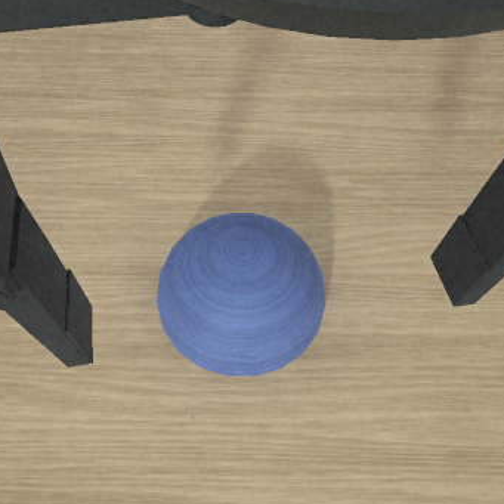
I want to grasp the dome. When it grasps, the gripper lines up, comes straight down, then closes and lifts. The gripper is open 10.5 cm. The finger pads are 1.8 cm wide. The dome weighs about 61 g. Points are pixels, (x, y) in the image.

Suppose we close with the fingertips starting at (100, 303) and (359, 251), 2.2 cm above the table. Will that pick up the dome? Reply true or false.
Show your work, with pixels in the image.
Way in: clear.
The fingers overlap it by 1.4 cm from their tips.
They meet a corner or a slope.
That's too steep for friction to hold.
Answer: false
